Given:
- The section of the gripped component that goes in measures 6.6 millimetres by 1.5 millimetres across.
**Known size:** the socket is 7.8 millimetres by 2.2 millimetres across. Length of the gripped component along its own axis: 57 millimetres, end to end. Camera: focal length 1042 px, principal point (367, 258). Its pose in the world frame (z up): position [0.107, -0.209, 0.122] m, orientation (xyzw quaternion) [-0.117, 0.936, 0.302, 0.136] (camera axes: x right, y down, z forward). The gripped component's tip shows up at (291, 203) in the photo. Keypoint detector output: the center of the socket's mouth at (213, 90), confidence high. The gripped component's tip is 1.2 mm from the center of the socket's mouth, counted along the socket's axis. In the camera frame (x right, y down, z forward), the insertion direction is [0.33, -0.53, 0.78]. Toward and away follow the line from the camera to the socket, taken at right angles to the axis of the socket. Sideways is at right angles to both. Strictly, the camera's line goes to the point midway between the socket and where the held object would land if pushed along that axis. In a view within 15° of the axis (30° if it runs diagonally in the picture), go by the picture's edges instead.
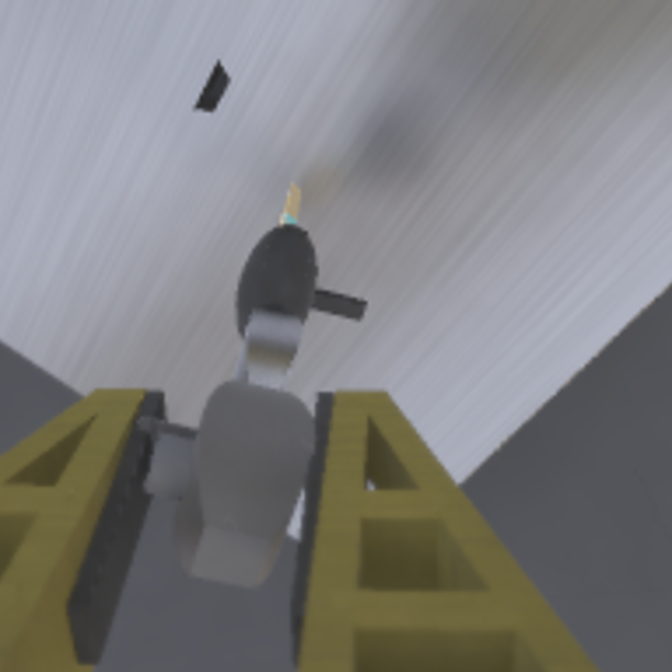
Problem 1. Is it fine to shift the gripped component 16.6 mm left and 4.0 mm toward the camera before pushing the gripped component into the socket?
No. Tilt the gripped component's back end 13° left and 12° away from the camera, pivoting on its tip. Turn it 13° clockwise, as seen from its back end. Then make that move, and push it straight in.

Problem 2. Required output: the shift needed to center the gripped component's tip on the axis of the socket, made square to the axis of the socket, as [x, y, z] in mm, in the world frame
[12.2, -12.0, 0.0]

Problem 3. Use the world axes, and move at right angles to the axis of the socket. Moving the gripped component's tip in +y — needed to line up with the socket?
no

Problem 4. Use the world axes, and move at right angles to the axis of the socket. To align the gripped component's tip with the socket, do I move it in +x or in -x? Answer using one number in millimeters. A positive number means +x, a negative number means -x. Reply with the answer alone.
12.2

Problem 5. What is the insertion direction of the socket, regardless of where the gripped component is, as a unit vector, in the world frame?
[0.00, 0.00, -1.00]

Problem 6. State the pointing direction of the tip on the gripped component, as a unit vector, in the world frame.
[0.29, 0.05, -0.95]
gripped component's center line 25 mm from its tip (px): (270, 322)
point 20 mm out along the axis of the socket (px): (132, 165)
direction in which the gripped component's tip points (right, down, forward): [0.03, -0.56, 0.83]
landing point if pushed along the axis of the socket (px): (295, 198)
